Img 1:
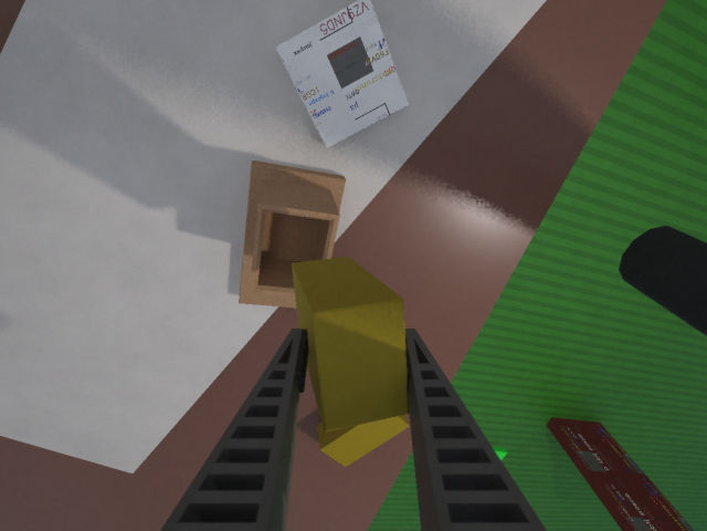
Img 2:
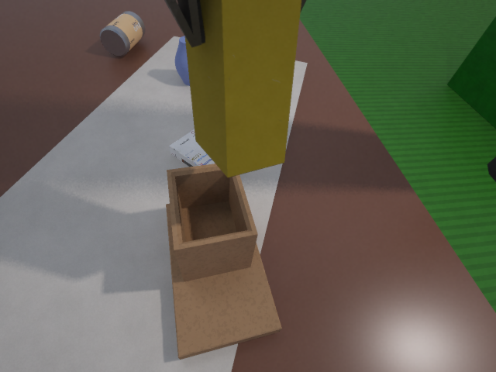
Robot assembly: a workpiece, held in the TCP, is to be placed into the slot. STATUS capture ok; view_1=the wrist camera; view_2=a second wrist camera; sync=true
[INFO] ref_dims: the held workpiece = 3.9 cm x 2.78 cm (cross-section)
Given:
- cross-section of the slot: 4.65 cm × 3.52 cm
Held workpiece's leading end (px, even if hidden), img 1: (323, 297)
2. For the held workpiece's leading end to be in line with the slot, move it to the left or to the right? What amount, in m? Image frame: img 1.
0.0134 m left
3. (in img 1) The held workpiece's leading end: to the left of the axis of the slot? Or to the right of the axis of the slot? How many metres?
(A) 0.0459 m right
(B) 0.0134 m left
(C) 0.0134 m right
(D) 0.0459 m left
C
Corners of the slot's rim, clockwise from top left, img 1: (265, 212), (330, 221), (316, 292), (257, 286)
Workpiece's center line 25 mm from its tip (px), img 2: (236, 99)
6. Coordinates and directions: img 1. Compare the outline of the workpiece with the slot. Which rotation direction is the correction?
Clockwise
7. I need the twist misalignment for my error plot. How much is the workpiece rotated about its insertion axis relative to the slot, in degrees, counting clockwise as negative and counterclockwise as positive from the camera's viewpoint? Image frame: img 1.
13°
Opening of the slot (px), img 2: (208, 199)
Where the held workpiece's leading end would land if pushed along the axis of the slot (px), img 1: (317, 261)
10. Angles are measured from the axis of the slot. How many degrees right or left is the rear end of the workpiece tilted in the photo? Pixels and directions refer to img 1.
5° right.
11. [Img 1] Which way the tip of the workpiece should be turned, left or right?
It should be turned to the right.
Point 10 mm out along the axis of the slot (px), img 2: (208, 189)
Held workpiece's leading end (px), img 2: (237, 152)
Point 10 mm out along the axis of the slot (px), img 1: (293, 263)
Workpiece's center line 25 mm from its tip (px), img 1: (332, 313)
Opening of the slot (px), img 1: (293, 255)
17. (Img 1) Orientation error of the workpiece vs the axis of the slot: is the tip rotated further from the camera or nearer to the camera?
Further
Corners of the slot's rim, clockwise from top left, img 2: (174, 174), (230, 166), (247, 228), (182, 240)
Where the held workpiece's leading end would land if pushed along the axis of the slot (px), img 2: (234, 199)
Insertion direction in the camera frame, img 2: [-0.08, 0.62, 0.78]
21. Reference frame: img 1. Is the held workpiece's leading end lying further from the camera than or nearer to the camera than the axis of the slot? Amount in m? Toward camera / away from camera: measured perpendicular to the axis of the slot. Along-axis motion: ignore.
0.0060 m further
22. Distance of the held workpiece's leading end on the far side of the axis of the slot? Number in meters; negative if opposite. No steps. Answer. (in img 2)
+0.0004
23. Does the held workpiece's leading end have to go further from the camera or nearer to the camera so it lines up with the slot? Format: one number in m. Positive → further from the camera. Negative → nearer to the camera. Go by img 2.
-0.0004
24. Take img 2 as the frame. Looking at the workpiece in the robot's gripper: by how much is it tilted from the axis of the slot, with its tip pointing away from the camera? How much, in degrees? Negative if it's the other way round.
-17
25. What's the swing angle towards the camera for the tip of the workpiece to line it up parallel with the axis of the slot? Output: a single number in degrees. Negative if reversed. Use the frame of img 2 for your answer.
-17
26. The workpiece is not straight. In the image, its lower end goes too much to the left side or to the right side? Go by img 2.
right
